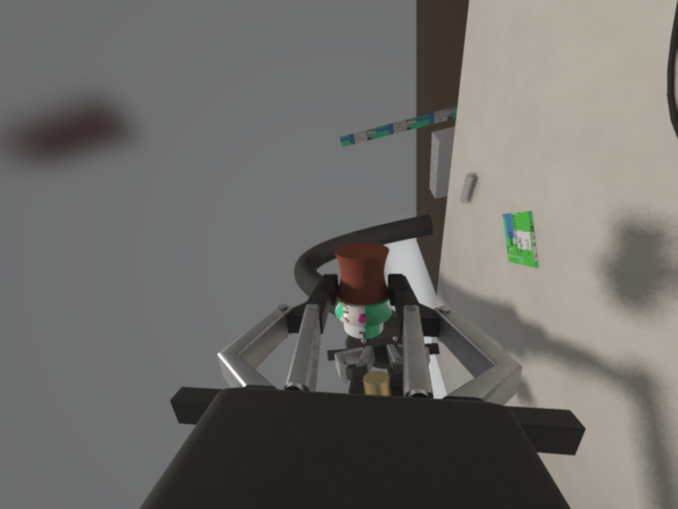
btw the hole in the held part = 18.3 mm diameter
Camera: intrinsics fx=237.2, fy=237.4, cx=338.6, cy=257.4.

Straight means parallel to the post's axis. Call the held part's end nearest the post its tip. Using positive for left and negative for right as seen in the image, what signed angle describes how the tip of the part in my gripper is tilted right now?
5.5°

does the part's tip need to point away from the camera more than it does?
no

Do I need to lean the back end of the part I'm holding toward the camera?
No.

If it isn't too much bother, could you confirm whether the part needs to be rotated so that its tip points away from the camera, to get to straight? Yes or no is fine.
No

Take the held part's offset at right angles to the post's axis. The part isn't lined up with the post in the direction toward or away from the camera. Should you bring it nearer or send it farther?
Nearer

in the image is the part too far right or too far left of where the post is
too far left

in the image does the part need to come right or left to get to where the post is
right
